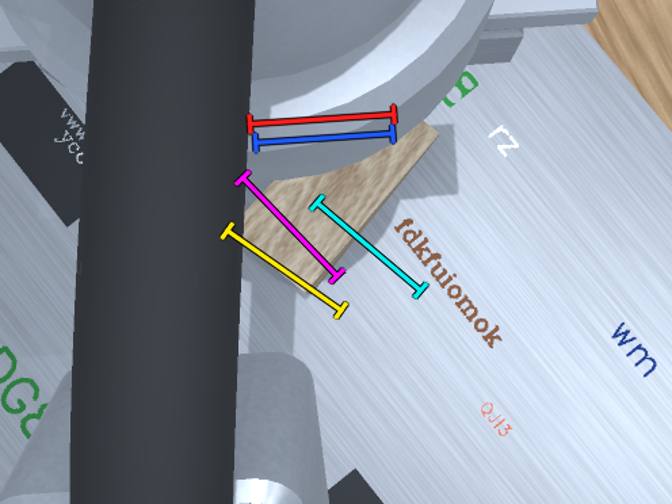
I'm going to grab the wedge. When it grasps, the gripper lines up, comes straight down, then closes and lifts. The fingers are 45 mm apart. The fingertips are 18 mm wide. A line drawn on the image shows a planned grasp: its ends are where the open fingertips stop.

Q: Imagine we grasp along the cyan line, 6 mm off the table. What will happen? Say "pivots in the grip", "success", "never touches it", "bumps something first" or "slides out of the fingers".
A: bumps something first
